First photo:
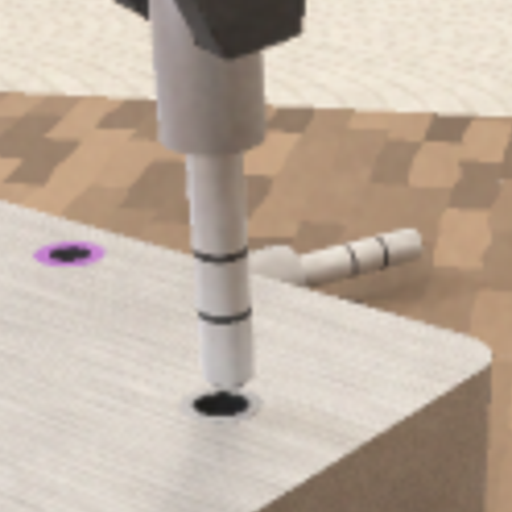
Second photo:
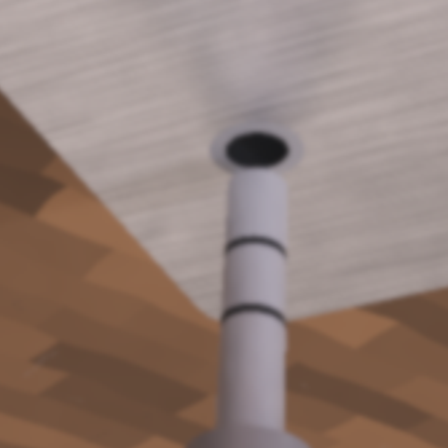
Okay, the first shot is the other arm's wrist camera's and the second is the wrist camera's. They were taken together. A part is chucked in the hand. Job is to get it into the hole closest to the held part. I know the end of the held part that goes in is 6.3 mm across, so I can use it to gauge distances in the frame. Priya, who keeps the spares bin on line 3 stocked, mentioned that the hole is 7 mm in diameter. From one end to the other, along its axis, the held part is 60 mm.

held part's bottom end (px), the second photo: [257, 179]
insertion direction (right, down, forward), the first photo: [-0.02, 0.85, 0.52]
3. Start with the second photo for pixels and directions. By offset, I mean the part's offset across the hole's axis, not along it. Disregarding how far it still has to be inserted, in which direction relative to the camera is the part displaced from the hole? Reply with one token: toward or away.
away
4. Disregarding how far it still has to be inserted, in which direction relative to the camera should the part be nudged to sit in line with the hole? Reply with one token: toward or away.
toward
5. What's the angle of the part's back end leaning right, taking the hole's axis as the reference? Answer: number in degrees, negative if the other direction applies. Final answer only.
-2
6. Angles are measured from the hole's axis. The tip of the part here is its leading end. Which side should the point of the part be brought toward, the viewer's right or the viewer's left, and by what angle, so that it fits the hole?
The viewer's left, 2°
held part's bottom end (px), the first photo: [229, 380]
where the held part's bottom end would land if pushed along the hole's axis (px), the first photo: [230, 402]
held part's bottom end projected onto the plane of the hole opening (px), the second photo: [257, 157]
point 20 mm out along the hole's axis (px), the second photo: [258, 324]
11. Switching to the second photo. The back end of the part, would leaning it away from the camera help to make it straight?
Yes
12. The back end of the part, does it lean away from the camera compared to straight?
No
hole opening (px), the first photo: [221, 404]
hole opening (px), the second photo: [257, 150]
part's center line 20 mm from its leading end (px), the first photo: [218, 223]
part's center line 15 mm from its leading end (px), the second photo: [253, 306]
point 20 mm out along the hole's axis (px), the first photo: [213, 245]
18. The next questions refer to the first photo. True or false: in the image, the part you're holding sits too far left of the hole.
False
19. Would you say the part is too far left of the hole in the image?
No
